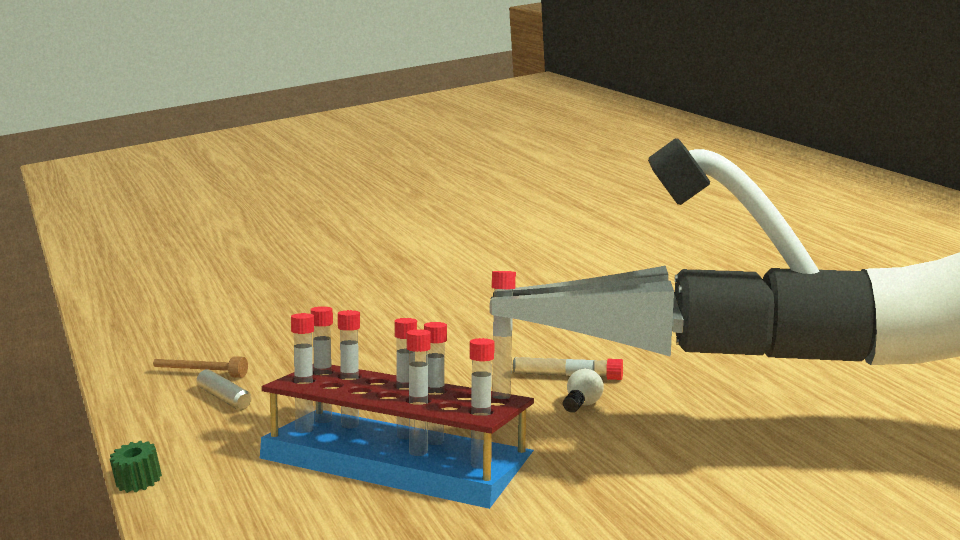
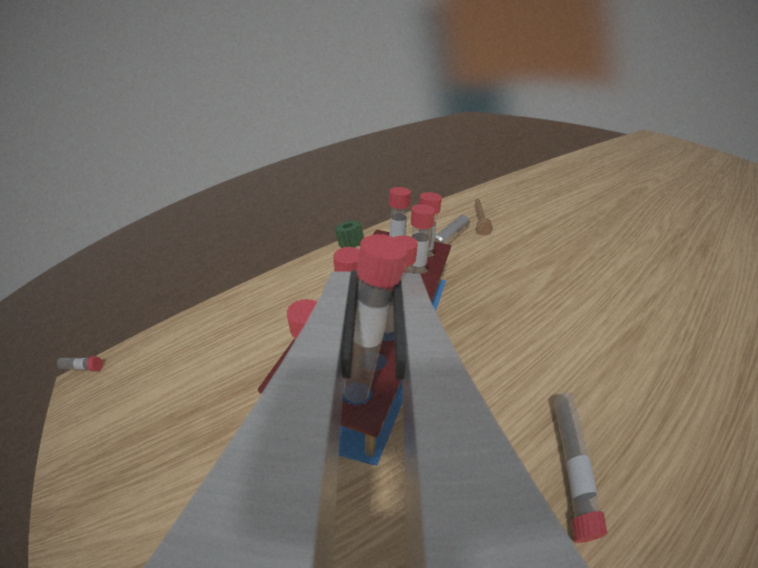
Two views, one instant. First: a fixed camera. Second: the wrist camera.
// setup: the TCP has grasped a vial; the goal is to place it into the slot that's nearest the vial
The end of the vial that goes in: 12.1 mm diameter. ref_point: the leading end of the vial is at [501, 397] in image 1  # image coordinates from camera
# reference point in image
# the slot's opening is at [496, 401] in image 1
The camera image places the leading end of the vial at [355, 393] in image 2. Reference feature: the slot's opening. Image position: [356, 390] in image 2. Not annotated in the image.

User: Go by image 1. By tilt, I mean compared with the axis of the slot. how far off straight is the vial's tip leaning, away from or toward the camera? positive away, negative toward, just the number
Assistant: -8°
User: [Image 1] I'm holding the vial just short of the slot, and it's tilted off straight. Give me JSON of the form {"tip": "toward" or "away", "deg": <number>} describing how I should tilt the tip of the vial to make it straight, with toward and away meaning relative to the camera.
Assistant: {"tip": "away", "deg": 8}
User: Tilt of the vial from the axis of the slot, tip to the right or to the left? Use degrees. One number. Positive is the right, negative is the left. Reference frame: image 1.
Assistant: 0
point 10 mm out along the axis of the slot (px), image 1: [496, 385]
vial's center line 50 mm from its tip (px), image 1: [502, 319]
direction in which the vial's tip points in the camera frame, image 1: [-0.02, 1.00, 0.07]
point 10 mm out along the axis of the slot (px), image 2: [356, 378]
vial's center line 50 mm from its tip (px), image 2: [370, 316]
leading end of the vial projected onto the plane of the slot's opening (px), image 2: [356, 396]
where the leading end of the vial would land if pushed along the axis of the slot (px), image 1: [501, 401]
